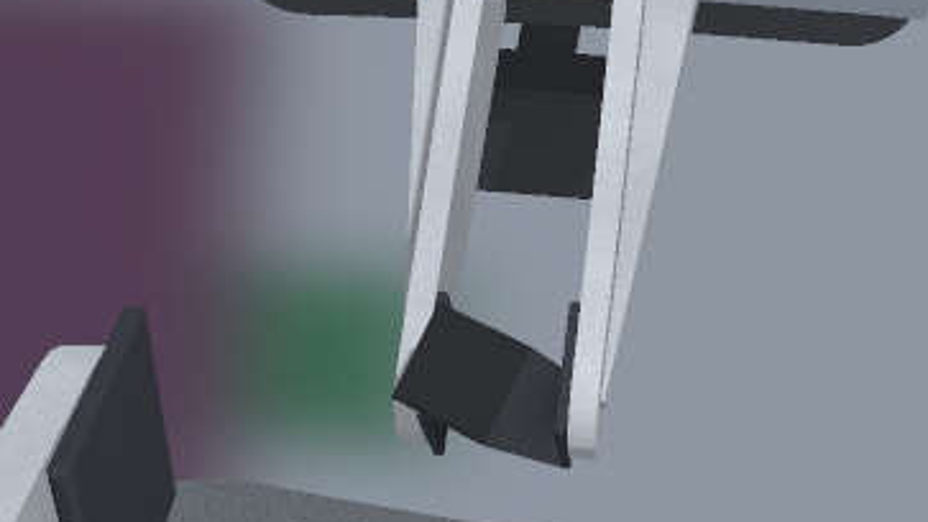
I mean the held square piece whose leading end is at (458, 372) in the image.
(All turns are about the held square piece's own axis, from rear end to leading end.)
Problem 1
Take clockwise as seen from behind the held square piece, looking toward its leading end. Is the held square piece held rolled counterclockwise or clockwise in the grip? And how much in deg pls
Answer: counterclockwise, 21°

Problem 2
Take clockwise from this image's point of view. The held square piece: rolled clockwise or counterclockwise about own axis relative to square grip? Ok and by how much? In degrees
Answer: clockwise, 21°
